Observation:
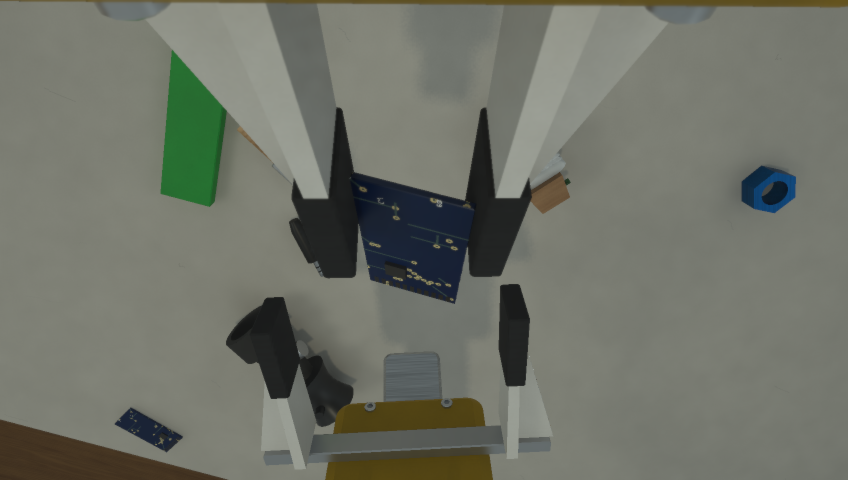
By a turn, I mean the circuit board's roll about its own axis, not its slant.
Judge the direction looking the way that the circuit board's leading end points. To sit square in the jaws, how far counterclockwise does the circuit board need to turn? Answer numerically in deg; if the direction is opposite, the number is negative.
17
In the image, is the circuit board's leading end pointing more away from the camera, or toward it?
away
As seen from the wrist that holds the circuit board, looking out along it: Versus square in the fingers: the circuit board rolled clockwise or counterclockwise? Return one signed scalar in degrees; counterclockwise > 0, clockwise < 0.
-17
